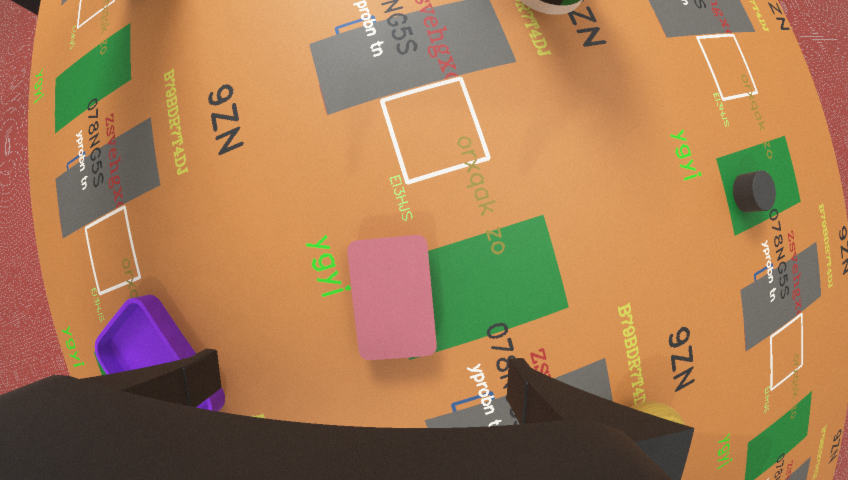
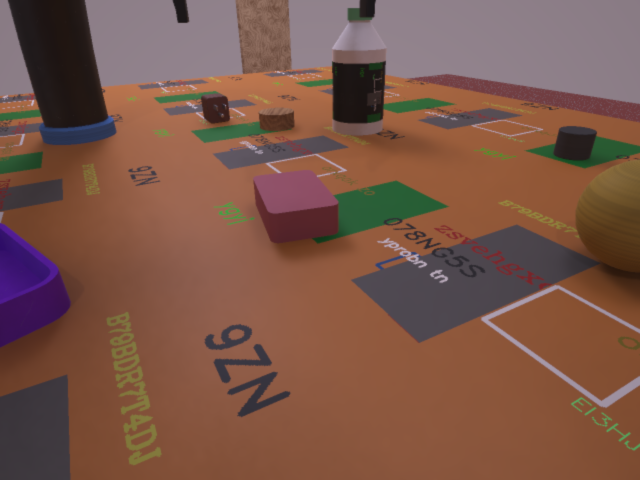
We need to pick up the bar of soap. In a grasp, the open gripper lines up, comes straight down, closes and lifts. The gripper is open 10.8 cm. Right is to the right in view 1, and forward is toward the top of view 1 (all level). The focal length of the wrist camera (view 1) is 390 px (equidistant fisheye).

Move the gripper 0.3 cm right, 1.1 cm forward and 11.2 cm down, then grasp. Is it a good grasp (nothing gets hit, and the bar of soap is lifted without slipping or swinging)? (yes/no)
no

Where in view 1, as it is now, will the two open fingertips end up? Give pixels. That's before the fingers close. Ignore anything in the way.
(307, 297) and (475, 298)

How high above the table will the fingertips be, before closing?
2.8 cm

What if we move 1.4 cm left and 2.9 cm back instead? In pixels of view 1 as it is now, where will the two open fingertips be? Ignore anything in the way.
(200, 429) and (464, 450)

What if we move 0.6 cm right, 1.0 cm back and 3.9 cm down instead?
(272, 364) and (501, 369)
